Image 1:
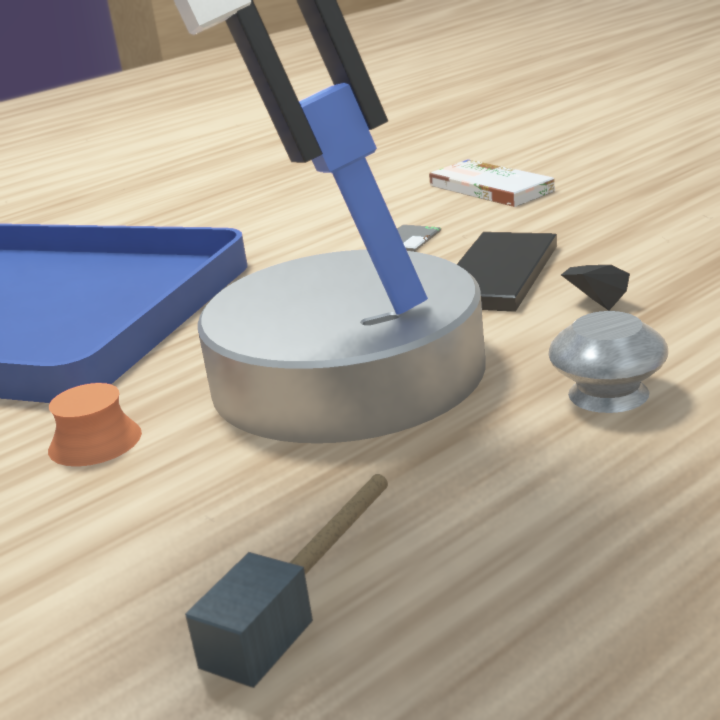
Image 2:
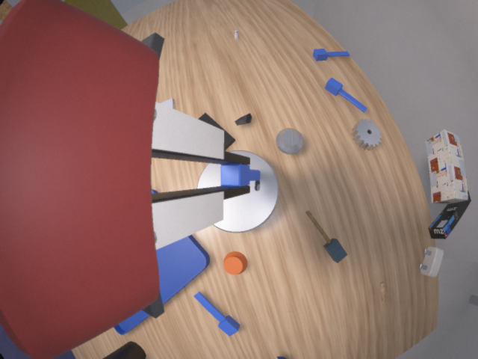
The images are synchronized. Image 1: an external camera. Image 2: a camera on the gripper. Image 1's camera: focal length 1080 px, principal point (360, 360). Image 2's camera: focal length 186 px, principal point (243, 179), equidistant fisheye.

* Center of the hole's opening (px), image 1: (380, 318)
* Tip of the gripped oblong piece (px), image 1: (411, 306)
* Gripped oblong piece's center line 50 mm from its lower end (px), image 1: (347, 161)
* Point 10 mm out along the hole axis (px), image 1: (376, 289)
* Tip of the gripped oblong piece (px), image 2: (258, 175)
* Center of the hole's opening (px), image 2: (257, 185)
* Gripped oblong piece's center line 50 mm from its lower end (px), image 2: (241, 175)
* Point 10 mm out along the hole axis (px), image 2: (256, 183)
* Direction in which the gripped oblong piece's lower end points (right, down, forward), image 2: [0.36, -0.02, 0.93]
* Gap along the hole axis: 1.7 mm
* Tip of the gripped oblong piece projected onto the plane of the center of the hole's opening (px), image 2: (258, 175)
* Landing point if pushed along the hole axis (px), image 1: (412, 311)
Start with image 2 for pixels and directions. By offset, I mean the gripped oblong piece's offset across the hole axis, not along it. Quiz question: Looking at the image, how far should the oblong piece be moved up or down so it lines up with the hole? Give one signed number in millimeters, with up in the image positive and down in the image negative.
-10.8 mm
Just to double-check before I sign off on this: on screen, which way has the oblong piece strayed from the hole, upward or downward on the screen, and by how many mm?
Upward, 10.8 mm
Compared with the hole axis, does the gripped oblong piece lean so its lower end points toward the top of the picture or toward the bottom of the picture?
Up
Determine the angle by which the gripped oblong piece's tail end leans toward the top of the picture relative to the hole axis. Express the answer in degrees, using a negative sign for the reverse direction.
-13
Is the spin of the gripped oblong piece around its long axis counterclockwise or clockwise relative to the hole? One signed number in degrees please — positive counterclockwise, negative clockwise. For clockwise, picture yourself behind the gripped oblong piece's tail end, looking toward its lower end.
1
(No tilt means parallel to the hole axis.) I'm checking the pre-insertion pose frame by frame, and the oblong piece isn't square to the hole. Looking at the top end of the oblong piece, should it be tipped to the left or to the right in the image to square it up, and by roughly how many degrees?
To the right, about 14°
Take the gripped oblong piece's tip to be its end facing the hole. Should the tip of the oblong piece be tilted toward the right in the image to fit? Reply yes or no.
no
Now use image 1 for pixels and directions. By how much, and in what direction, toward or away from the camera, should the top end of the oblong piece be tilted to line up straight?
8° toward the camera
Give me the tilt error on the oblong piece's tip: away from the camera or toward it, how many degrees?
Toward the camera, 8°
